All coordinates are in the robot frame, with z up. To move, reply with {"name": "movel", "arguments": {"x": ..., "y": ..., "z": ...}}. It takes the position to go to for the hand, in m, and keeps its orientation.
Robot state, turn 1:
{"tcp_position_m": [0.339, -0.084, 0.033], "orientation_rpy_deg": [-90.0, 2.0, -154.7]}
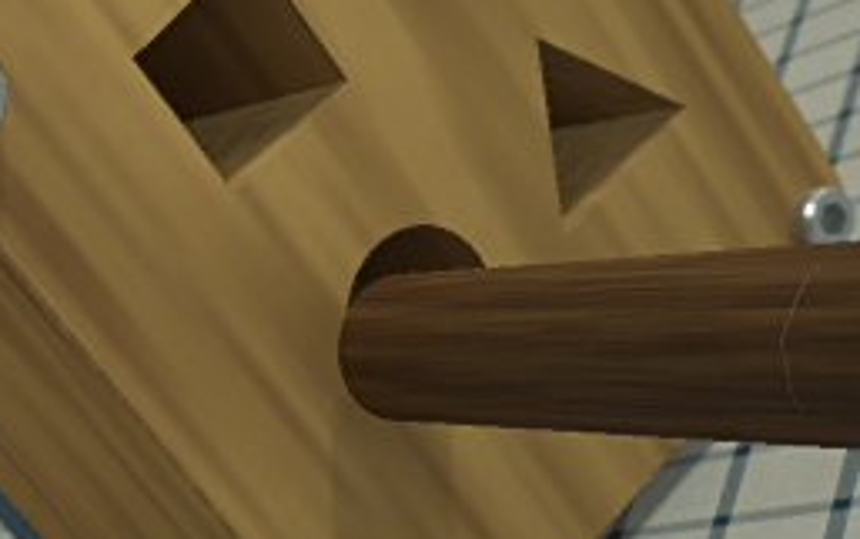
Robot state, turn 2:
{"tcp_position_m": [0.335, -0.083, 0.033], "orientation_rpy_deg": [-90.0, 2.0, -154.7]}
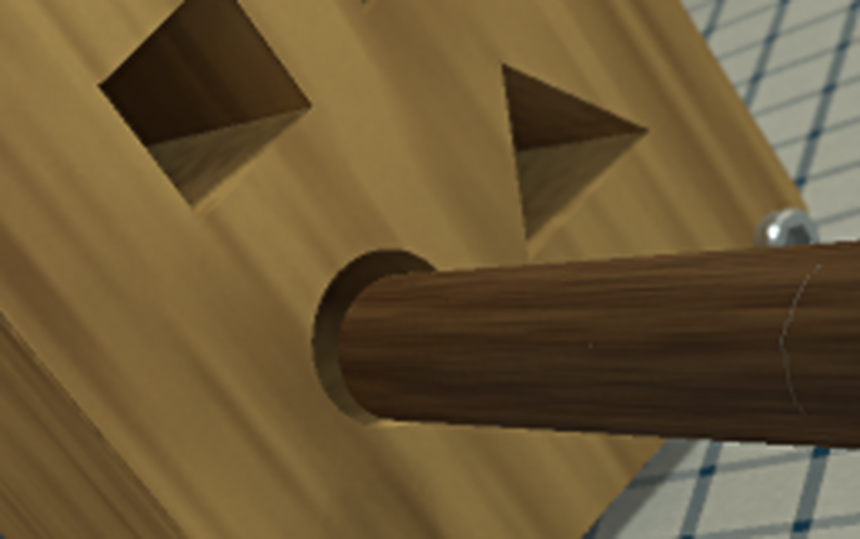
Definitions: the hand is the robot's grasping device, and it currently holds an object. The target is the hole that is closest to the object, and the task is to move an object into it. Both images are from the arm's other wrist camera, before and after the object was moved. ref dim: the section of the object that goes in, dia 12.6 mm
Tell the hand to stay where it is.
{"name": "movel", "arguments": {"x": 0.335, "y": -0.083, "z": 0.033}}
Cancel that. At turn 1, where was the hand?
[0.339, -0.084, 0.033]
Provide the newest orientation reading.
[-90.0, 2.0, -154.7]
